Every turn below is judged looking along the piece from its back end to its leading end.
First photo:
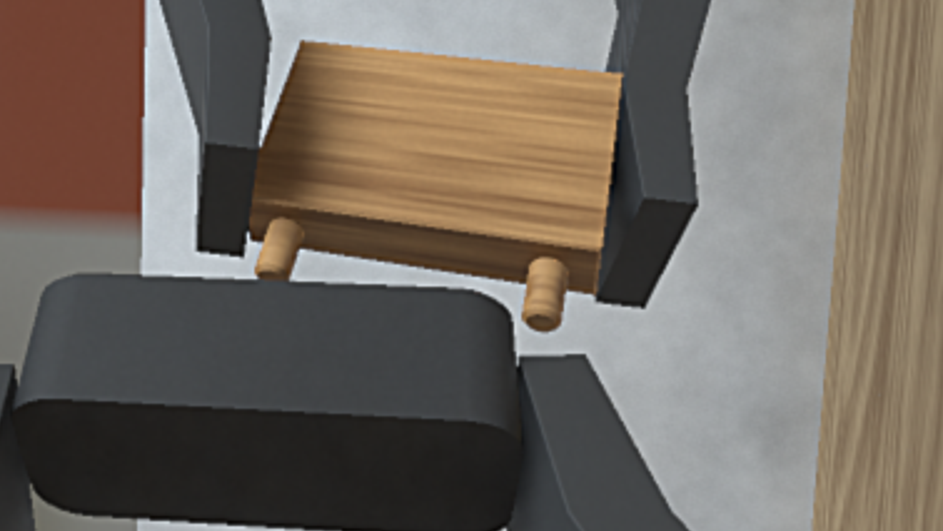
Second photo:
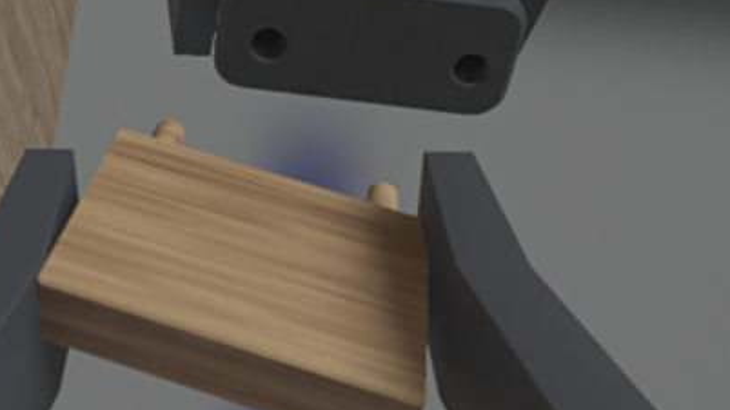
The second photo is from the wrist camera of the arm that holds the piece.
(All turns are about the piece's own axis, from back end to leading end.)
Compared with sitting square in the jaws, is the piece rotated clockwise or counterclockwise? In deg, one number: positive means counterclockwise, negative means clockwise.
-12
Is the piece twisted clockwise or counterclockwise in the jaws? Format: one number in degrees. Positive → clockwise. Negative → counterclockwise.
12
